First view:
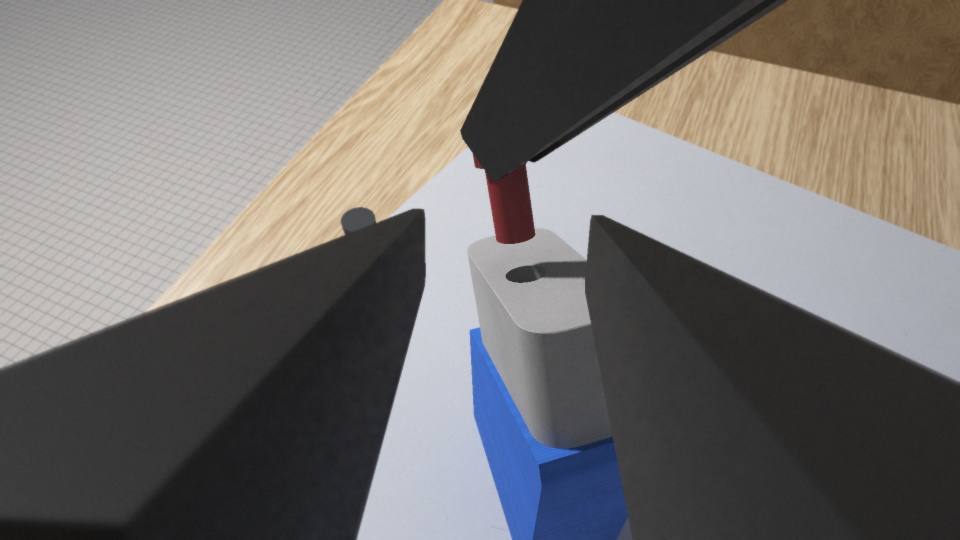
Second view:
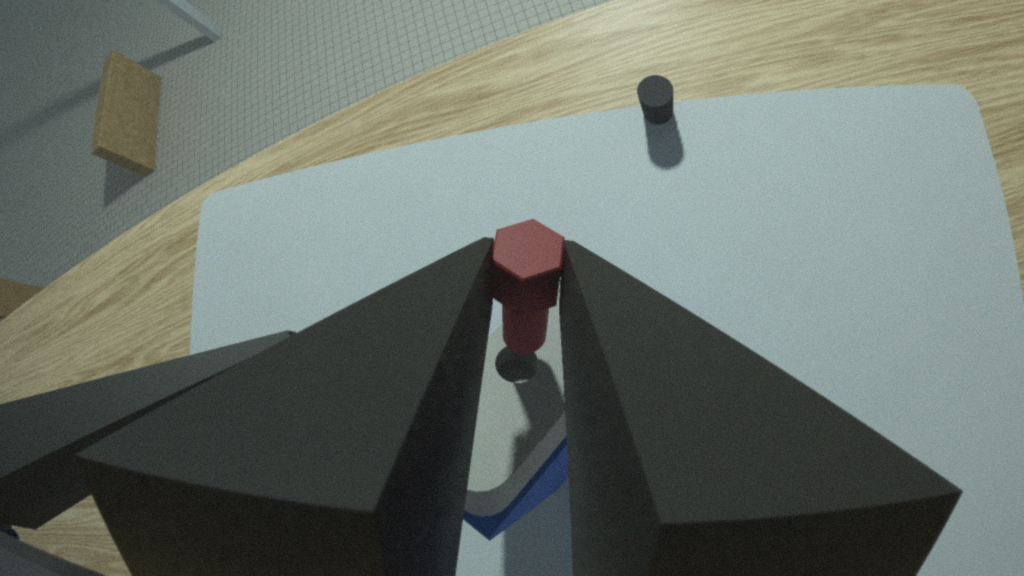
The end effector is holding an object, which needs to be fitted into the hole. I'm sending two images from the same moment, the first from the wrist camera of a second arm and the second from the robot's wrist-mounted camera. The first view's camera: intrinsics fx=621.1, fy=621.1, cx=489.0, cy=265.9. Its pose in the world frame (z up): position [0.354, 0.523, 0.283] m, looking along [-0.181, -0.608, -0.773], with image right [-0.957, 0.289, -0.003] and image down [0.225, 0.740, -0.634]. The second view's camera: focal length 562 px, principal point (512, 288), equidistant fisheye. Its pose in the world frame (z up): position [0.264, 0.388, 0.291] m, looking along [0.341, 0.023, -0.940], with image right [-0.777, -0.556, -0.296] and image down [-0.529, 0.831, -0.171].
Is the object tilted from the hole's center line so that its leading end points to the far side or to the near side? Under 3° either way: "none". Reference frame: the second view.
none

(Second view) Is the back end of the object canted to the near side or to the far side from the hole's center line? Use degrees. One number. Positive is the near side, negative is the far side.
-1

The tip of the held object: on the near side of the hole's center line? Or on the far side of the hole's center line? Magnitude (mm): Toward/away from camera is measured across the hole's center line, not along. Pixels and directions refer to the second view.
Far side, 4 mm
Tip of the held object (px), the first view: (515, 236)
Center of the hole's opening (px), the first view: (525, 273)
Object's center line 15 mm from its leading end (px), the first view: (508, 190)
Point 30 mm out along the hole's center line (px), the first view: (513, 182)
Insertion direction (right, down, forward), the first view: [0.14, 0.91, 0.38]
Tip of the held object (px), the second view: (524, 334)
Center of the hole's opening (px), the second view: (516, 363)
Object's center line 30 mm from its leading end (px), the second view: (527, 273)
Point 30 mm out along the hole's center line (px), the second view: (518, 311)
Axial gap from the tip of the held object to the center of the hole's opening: 12 mm
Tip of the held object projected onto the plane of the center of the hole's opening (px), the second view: (523, 352)
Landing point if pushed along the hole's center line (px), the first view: (520, 269)

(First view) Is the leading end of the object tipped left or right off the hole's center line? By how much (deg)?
Right, 1°
